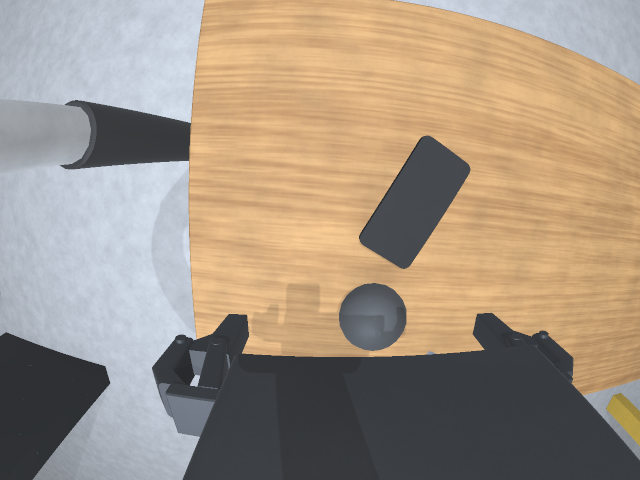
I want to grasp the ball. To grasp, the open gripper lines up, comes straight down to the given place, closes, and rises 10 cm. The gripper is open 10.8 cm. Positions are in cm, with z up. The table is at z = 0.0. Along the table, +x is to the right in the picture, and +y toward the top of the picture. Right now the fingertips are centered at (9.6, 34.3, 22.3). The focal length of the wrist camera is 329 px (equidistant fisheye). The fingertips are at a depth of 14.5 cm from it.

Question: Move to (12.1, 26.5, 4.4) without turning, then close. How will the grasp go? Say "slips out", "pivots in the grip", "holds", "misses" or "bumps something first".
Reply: holds

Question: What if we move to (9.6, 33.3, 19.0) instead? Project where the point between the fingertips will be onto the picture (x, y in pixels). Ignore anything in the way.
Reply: (358, 314)

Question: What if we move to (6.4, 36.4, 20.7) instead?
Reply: (296, 272)

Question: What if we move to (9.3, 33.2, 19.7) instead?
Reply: (353, 322)

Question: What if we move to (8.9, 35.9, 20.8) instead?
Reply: (350, 282)
